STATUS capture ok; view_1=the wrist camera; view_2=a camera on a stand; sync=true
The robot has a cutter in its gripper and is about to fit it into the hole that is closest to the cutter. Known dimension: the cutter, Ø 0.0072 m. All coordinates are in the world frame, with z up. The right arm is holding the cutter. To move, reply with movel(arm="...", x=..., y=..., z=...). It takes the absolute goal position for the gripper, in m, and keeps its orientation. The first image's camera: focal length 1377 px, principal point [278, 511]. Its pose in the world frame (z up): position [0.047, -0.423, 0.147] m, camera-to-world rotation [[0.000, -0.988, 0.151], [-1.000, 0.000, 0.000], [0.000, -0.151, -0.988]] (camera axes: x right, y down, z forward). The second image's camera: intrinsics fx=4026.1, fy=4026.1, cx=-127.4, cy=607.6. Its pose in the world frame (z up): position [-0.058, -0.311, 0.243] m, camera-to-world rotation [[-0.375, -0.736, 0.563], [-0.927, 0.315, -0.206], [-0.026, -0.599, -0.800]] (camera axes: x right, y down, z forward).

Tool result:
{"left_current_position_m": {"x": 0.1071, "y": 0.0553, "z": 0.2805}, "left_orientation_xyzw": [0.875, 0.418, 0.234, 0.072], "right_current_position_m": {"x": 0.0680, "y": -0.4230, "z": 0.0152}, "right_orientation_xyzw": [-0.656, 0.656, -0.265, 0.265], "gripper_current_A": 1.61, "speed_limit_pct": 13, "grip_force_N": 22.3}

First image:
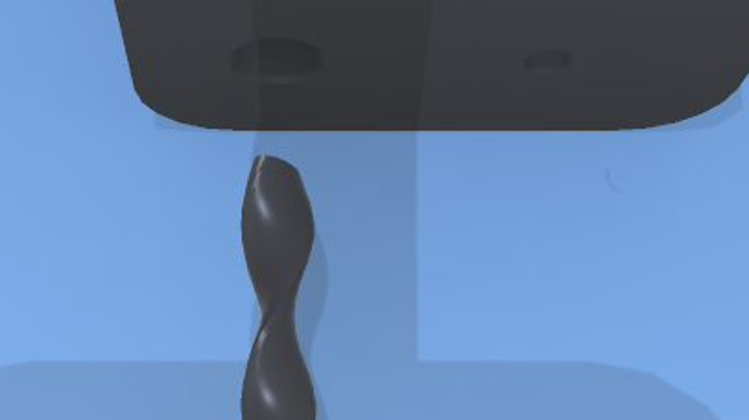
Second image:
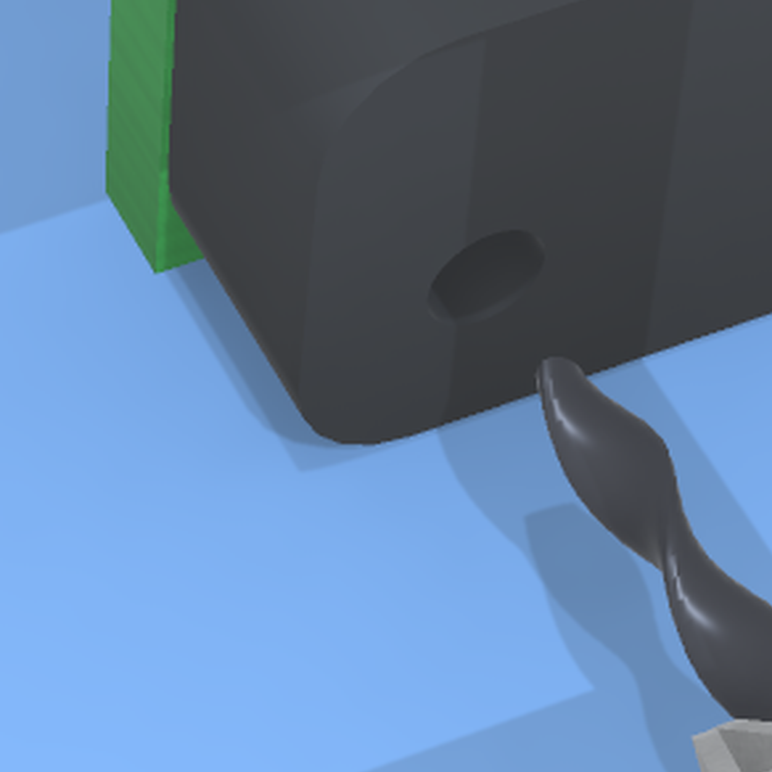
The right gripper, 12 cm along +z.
movel(arm="right", x=0.0680, y=-0.4230, z=0.1352)
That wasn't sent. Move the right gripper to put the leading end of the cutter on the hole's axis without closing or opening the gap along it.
movel(arm="right", x=0.0680, y=-0.4230, z=0.0144)
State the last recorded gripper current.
1.61 A
